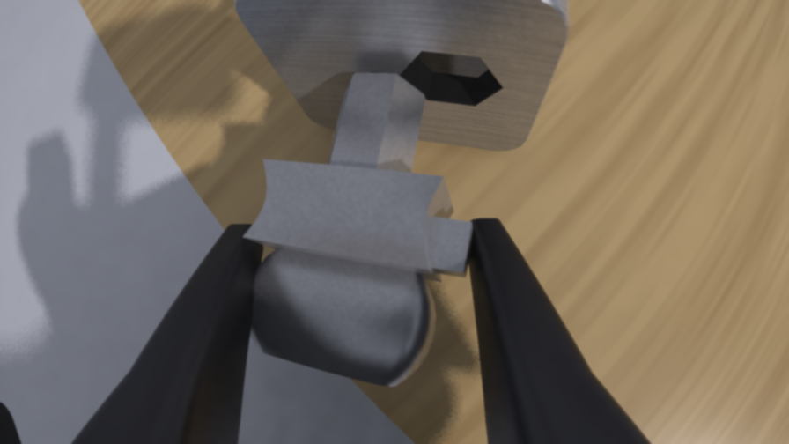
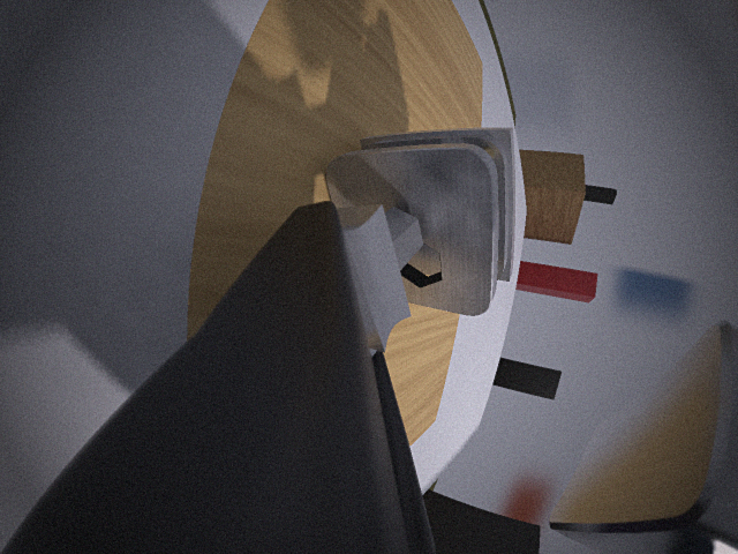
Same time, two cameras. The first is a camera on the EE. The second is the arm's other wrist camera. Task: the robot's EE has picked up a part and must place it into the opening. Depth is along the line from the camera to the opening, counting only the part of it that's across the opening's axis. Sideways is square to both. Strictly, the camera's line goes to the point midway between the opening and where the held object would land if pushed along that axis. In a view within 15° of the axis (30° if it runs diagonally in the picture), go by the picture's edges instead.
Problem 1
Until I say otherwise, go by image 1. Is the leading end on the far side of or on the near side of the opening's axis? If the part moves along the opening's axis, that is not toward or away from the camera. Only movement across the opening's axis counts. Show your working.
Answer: Image 1: leading end at (384,92), opening at (450,80)
Image 2: leading end at (400,231), opening at (416,263)
Let g be the gap along the axis, d the offset away from image 1's camera, and s the offset to the right in image 1
s ≈ -12.3 mm
In image 1 it looks 4.2 mm out along the axis: 0.84 g + 0.53 d + 0.05 s = 4.2
In image 2 it looks -10.3 mm across the axis (right is positive): -0.87 d + 0.49 s = -10.3
Solving: g = 2.6 mm, d = 4.9 mm
Answer: far side
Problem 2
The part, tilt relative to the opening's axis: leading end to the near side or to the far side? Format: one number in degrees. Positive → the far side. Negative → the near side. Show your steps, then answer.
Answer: Leading end at (384,92)
50 mm back along its center line: (330,347)
If it were straight, that would be at (330,347)
The difference has a component of 0.0 px to the far side
At about 0.9 px/mm, that's 0.0 / 0.9 = 0.0 mm
Its rear end leans asin(0.0 / 50) = 0° that way
Answer: 0
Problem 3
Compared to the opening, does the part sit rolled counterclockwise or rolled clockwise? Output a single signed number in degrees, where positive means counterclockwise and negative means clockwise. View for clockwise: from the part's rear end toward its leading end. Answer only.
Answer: 5
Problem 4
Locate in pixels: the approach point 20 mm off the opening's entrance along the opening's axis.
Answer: (435,177)
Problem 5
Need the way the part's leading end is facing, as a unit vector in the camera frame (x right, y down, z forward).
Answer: [0.18, -0.96, 0.20]
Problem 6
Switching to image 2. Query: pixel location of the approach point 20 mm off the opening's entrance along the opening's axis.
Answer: (387,298)
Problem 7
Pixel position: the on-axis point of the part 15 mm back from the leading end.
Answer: (375,254)
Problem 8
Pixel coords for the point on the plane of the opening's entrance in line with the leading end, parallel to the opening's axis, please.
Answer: (404,227)
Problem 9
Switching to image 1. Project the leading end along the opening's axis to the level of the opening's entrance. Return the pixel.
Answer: (387,81)
